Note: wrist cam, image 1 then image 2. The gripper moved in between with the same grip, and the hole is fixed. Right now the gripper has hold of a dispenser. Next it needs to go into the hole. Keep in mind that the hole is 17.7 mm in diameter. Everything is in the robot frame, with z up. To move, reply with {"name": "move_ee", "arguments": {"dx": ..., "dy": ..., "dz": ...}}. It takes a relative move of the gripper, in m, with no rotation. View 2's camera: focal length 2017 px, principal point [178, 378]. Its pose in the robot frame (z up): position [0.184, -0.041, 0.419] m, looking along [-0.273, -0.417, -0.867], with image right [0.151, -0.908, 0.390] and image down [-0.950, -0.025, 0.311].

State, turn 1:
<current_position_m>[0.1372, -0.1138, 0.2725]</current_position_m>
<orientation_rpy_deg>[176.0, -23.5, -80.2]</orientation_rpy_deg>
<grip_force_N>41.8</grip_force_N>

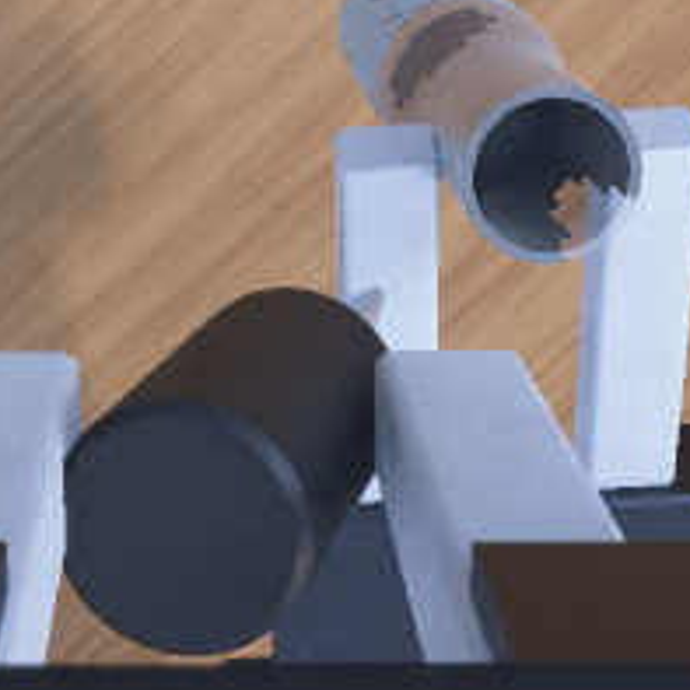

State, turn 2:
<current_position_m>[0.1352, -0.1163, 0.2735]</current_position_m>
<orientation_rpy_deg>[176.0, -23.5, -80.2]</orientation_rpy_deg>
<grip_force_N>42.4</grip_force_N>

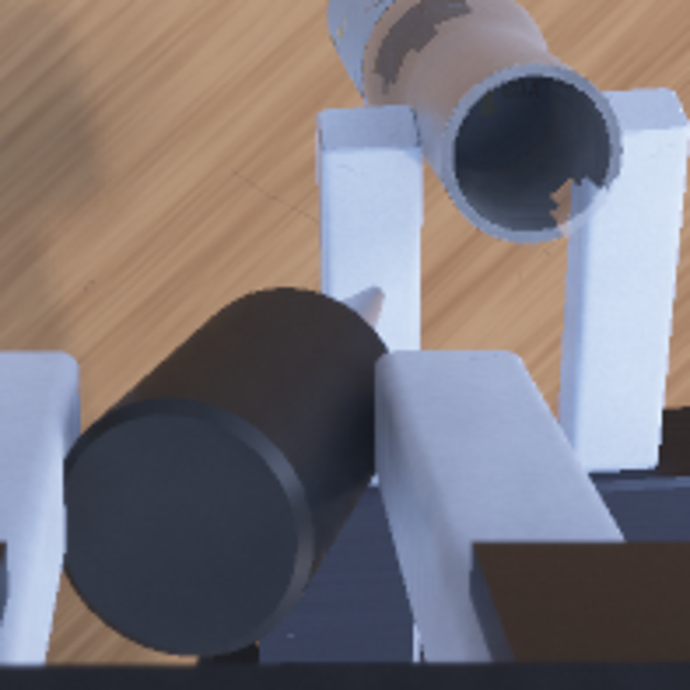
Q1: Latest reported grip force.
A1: 42.4 N
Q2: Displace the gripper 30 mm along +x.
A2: {"name": "move_ee", "arguments": {"dx": 0.0300, "dy": 0.0000, "dz": 0.0000}}
